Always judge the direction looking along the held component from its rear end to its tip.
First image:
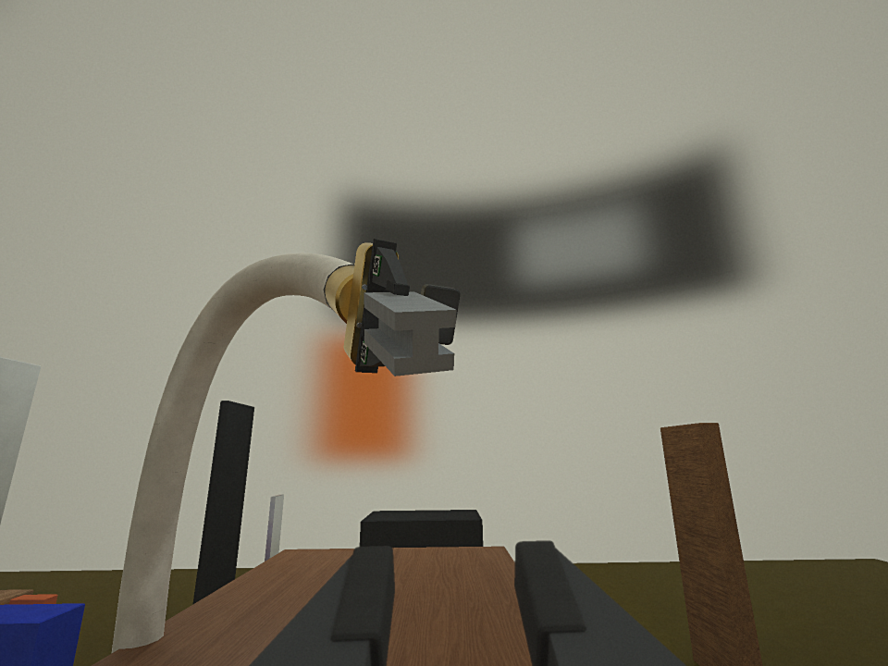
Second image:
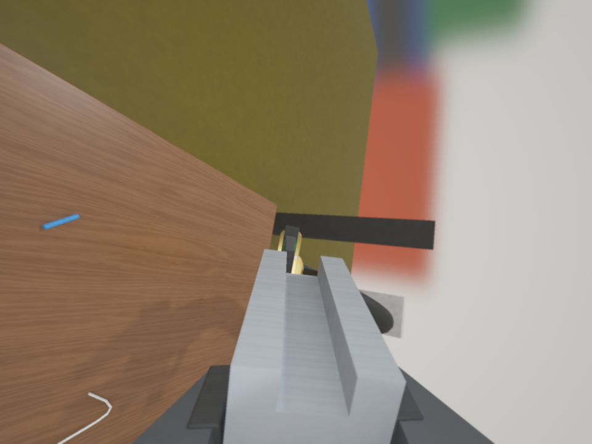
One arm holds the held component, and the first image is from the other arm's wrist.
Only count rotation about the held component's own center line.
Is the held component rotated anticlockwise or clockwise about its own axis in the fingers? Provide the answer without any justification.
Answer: Clockwise
